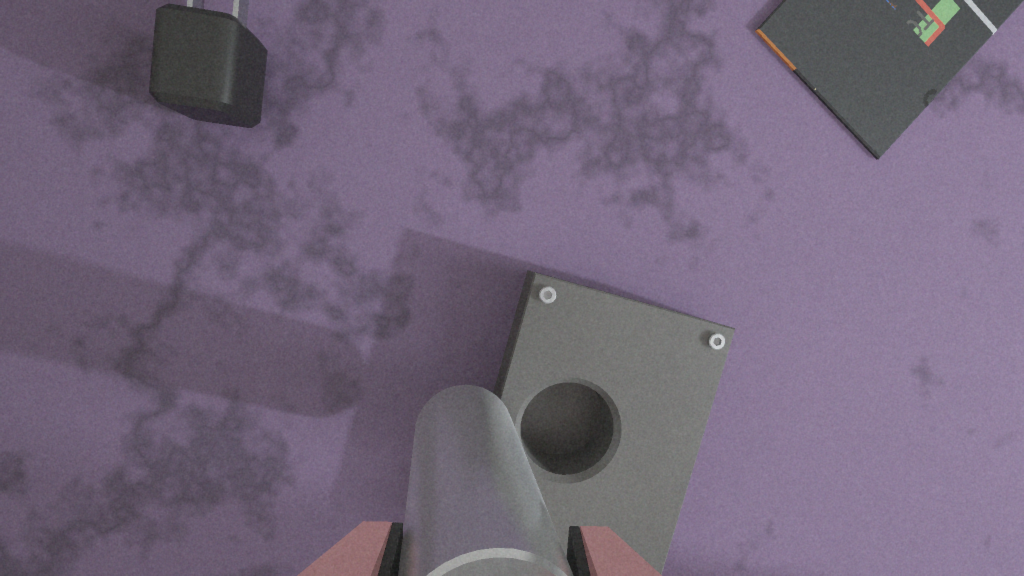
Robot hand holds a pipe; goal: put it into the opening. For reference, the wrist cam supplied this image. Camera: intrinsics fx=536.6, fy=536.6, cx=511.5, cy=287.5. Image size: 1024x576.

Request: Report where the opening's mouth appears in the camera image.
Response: (568, 430)
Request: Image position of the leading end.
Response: (464, 432)
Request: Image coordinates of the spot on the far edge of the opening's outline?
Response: (579, 475)
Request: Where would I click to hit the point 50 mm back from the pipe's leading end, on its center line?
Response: (475, 519)
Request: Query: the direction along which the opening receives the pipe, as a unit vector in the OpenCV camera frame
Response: [-0.08, -0.07, 0.99]
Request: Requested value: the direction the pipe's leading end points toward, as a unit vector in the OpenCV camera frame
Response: [-0.14, -0.10, 0.99]
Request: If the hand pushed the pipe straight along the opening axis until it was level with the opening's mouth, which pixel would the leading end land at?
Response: (464, 429)
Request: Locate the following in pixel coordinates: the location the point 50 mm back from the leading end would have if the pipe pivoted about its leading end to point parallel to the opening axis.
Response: (461, 513)
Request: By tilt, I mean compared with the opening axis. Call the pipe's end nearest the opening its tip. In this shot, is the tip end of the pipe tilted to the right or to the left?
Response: It's tilted to the left.
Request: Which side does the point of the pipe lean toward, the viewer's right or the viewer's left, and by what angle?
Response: The viewer's left, 2.8°
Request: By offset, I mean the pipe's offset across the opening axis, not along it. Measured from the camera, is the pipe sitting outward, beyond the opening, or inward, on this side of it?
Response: Inward
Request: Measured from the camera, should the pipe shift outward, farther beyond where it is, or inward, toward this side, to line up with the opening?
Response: Outward
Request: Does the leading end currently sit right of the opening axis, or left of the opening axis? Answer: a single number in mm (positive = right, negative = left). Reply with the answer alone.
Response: -31.0
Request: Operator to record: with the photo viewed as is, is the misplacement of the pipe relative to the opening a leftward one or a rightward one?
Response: Leftward
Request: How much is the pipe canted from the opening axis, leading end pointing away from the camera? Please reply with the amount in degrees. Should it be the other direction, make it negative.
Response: -2.6
